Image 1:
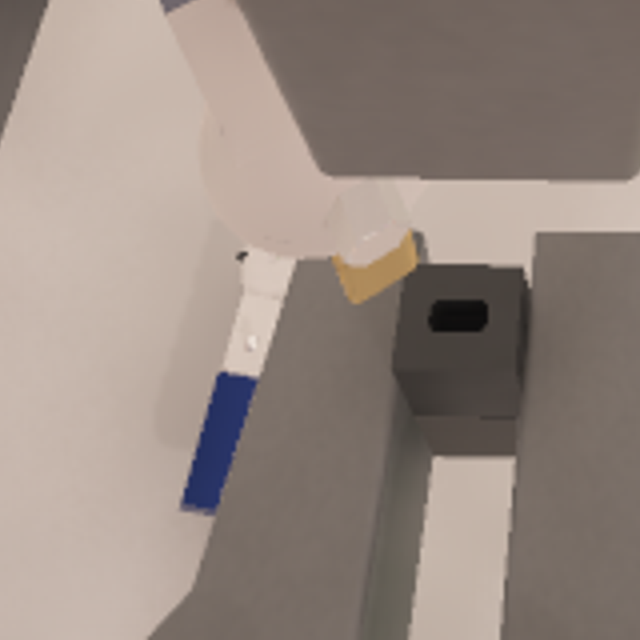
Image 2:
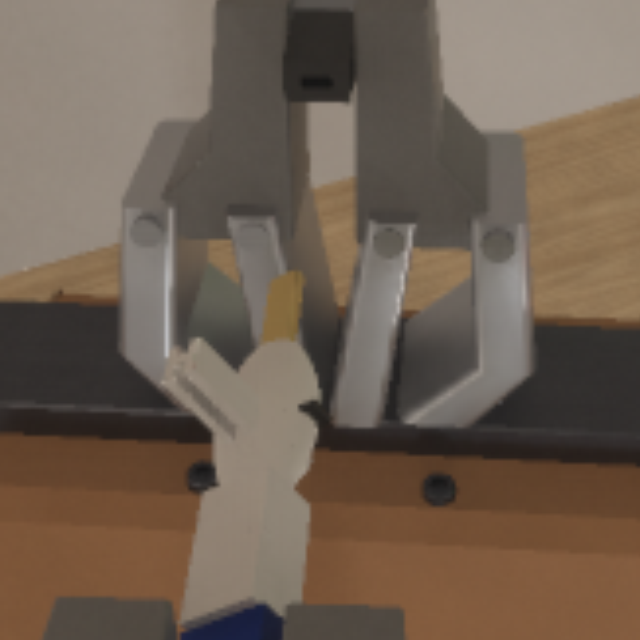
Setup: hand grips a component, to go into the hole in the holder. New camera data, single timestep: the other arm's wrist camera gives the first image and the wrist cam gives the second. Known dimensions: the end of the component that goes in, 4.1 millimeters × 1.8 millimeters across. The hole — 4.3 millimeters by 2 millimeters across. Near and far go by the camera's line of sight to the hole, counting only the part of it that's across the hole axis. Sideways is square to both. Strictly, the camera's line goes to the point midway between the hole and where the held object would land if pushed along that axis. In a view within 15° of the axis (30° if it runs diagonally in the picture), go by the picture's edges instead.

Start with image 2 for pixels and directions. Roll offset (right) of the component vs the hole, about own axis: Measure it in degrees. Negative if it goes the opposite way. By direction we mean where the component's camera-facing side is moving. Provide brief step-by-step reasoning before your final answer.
Across its leading end, its midline runs from [272, 286] to [301, 272]
Matched to the hole, that would run from [269, 279] to [304, 279]
So it's rolled about 32° left
So: -32
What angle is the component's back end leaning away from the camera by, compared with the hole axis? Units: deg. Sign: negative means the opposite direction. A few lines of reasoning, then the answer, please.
If it were straight, the component would be seen about 48° from end-on
It's seen about 47° from end-on
Its back end leans 48 - 47 = 1° toward the camera, so its leading end points away from the camera
So: -1
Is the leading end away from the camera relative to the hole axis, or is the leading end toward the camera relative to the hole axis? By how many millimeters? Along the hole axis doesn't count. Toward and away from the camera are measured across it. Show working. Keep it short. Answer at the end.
Image 2: leading end at [287, 279], hole at [316, 82]
Image 1: leading end at [381, 271], hole at [458, 316]
Let g be the gap along the axis, d the offset away from image 2's camera, and s the offset to the right in image 2
s ≈ 0.9 mm
In image 2 it looks 22.2 mm out along the axis: 0.64 g + 0.77 d = 22.2
In image 1 it looks 3.8 mm out along the axis: 0.31 g - 0.74 d - 0.6 s = 3.8
Solving: g = 27.8 mm, d = 5.8 mm
So: 5.8 mm away
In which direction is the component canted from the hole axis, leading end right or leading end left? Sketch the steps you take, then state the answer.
Leading end at [287, 279]
30 mm back along its center line: [252, 529]
If it were straight, that would be at [241, 529]
The difference has a component of 11.1 px right
At about 10.76 px/mm, that's 11.1 / 10.76 = 1.0 mm
Its back end leans asin(1.0 / 30) = 2° that way, so its leading end points left
So: left
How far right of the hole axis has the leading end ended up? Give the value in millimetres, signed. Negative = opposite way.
0.9
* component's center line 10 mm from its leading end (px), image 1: [356, 200]
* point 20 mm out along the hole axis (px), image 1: [419, 210]
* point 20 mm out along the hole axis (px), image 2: [295, 191]
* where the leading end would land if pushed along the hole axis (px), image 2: [316, 116]
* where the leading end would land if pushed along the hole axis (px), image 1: [445, 413]
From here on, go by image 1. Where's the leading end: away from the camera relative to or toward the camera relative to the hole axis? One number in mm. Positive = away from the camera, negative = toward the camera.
-4.8
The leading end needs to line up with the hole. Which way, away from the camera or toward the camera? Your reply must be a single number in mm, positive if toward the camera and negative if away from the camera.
-4.8
